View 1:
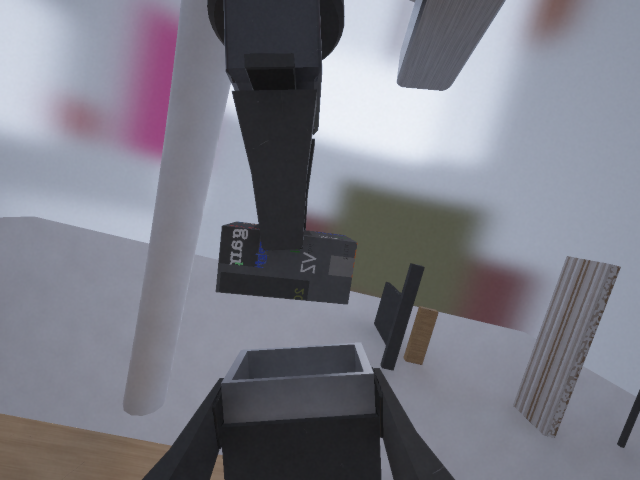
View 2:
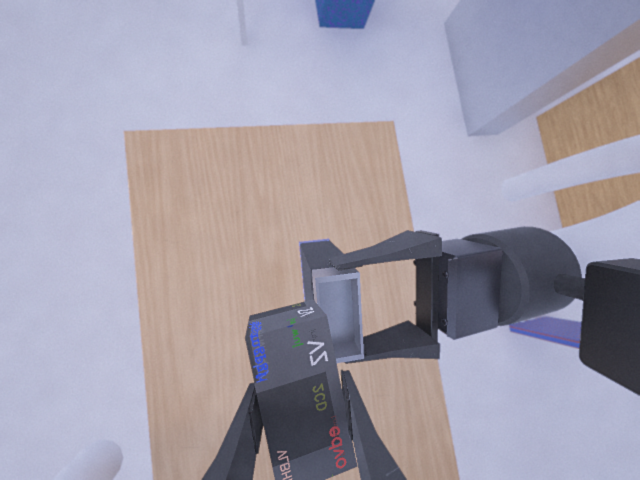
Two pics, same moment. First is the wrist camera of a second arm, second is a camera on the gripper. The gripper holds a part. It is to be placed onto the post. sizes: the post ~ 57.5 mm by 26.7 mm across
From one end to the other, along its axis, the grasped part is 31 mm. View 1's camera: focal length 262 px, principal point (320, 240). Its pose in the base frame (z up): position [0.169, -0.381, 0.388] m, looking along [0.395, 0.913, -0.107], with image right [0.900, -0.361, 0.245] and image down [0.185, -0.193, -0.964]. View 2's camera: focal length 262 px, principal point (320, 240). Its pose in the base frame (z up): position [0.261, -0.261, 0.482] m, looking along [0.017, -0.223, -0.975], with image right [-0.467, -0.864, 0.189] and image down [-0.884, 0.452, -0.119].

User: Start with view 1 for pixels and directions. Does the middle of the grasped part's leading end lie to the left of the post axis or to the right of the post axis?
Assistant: left

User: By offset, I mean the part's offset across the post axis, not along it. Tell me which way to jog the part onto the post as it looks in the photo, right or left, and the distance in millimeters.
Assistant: Right, 5.1 millimeters

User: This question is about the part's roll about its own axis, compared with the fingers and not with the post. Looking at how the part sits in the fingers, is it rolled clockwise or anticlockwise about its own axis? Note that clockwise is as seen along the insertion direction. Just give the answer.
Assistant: anticlockwise

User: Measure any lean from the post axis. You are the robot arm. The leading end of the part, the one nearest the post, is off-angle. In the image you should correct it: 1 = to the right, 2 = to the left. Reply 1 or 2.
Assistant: 1

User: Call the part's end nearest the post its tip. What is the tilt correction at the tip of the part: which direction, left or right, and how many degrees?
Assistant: Right, 10°

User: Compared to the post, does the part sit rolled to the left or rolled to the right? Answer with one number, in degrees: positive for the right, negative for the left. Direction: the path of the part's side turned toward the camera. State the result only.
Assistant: 5

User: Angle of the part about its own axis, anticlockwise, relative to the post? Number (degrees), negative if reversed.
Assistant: 5

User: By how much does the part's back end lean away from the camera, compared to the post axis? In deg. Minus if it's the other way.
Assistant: -5

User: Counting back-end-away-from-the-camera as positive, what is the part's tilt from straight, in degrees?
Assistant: -5 degrees

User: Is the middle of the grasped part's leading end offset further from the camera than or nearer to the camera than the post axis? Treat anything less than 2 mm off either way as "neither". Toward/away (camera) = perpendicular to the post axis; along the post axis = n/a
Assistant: further

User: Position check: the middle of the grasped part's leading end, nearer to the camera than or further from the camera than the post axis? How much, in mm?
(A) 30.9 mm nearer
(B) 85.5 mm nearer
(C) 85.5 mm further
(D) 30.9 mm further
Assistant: D
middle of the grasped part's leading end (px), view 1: (284, 288)
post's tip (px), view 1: (299, 360)
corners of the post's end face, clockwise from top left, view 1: (240, 349), (361, 342), (373, 373), (221, 383)
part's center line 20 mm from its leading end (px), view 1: (289, 251)
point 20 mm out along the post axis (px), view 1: (297, 314)
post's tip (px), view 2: (340, 320)
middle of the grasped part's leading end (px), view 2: (294, 367)
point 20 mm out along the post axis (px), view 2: (349, 338)
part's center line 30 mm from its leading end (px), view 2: (303, 403)
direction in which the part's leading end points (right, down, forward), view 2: [-0.20, 0.01, 0.98]
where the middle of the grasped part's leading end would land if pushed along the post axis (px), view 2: (292, 340)
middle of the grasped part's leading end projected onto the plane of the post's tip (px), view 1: (287, 332)
